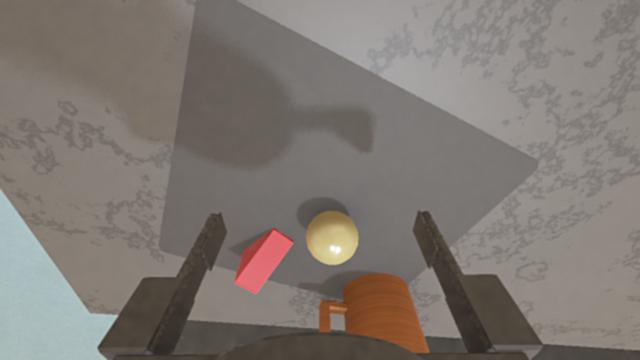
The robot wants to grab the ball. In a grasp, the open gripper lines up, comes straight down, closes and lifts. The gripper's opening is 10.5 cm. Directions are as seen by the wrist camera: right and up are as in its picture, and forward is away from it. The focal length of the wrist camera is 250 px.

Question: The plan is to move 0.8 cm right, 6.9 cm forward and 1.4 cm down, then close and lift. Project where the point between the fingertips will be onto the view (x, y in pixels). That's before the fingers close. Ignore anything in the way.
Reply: [329, 225]

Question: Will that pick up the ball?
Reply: Yes.
